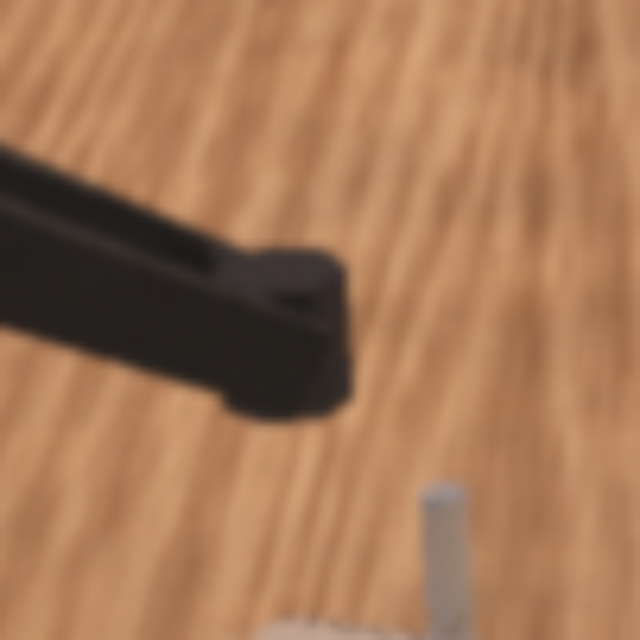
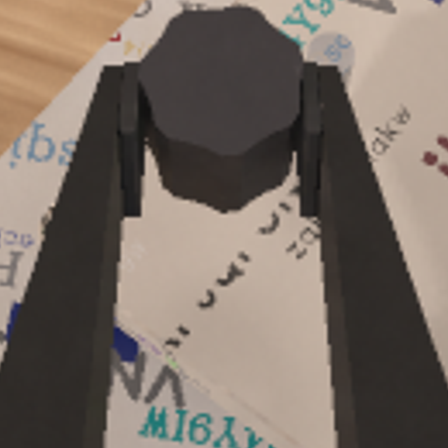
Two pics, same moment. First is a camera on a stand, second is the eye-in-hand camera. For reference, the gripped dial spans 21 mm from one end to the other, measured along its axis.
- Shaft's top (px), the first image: (443, 492)
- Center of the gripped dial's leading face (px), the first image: (287, 399)
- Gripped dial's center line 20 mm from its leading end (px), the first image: (279, 273)
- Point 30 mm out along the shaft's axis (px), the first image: (431, 300)
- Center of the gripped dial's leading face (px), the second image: (221, 142)
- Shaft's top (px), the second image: (331, 53)
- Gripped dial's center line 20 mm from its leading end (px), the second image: (222, 79)
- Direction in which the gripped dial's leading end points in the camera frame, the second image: [-0.01, 0.46, 0.89]
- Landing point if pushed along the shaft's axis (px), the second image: (221, 171)
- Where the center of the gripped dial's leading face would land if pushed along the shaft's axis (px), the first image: (292, 468)

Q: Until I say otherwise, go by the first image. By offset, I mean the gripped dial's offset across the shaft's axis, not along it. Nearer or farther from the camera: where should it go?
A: nearer

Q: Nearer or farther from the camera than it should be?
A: farther

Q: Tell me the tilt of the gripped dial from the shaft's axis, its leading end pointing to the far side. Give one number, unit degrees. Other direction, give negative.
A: 0
